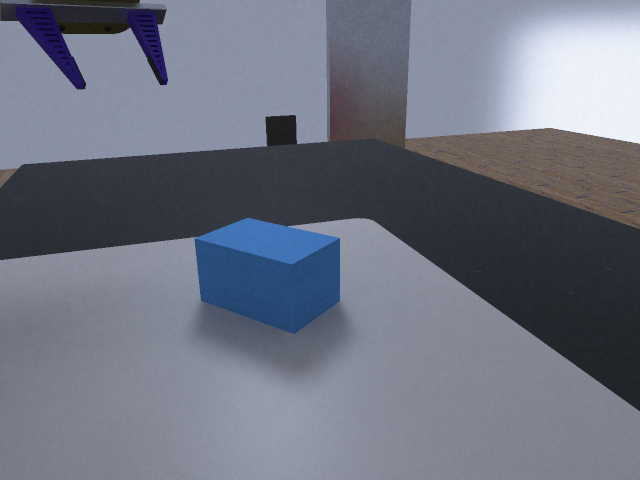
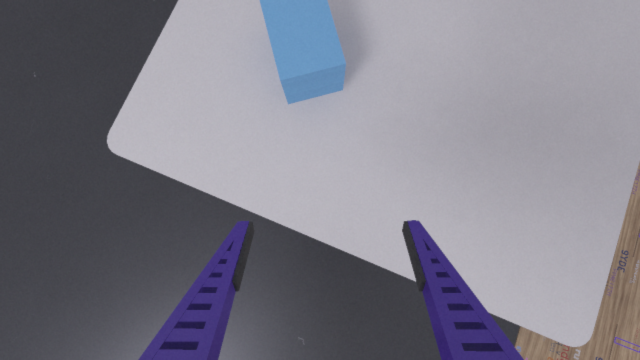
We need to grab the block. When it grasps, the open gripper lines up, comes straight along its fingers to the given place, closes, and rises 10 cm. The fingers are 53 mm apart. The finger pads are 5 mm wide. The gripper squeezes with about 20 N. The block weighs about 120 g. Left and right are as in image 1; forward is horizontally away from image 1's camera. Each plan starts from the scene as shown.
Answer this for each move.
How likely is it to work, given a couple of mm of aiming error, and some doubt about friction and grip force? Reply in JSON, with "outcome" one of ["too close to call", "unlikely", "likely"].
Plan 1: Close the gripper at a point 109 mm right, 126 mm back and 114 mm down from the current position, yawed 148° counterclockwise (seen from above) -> {"outcome": "unlikely"}
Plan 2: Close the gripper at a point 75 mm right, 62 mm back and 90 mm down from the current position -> {"outcome": "unlikely"}
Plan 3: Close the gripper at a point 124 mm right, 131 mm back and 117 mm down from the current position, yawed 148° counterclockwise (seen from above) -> {"outcome": "unlikely"}
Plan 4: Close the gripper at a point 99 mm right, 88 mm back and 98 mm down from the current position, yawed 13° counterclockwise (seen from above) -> {"outcome": "likely"}
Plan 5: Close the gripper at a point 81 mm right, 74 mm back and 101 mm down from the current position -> {"outcome": "too close to call"}
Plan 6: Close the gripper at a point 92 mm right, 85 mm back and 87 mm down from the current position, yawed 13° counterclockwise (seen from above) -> {"outcome": "likely"}
